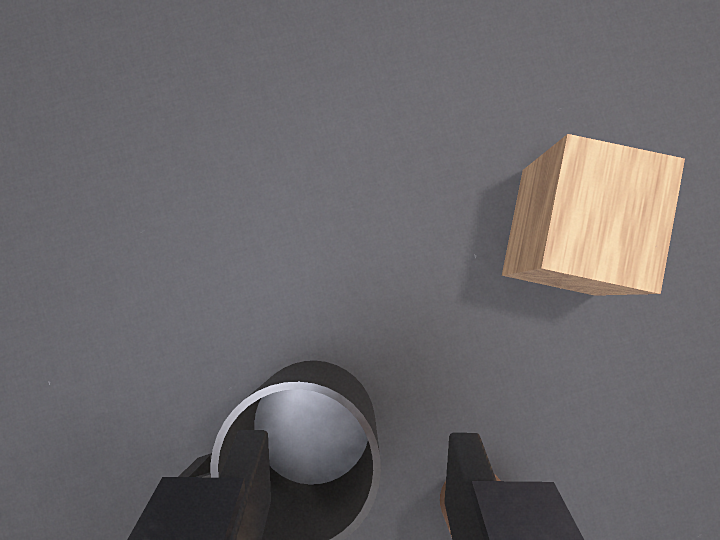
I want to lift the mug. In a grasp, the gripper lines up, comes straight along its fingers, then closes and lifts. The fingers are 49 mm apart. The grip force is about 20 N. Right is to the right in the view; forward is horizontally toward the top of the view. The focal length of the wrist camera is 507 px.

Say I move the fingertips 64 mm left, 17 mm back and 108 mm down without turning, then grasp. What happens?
It's held firmly, and lifts cleanly.

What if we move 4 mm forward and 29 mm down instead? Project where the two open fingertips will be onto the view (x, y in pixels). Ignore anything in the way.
(285, 424) and (431, 426)

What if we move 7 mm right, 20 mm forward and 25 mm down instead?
(306, 378) and (454, 380)
